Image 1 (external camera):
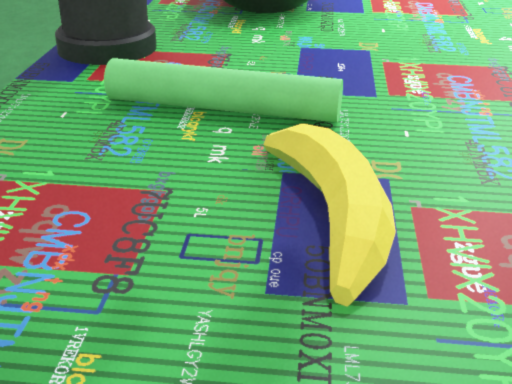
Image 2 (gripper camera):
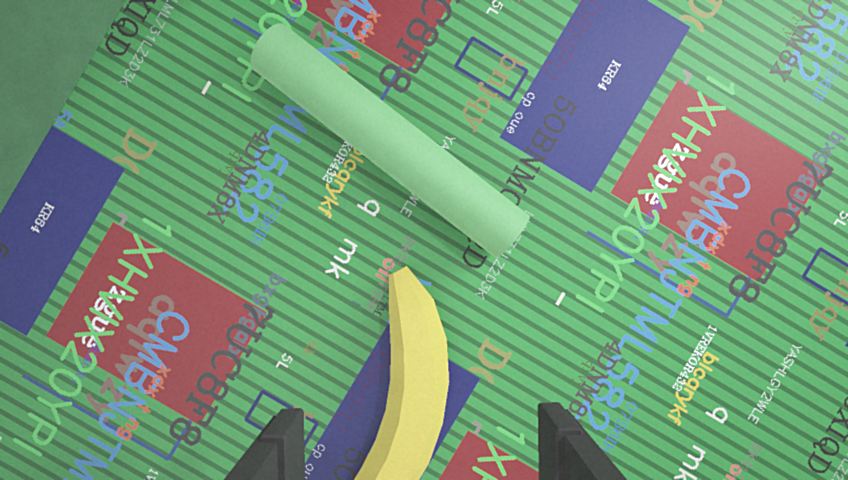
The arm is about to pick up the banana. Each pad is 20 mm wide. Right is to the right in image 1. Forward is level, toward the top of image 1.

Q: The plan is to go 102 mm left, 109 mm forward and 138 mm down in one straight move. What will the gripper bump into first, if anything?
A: The plastic rod
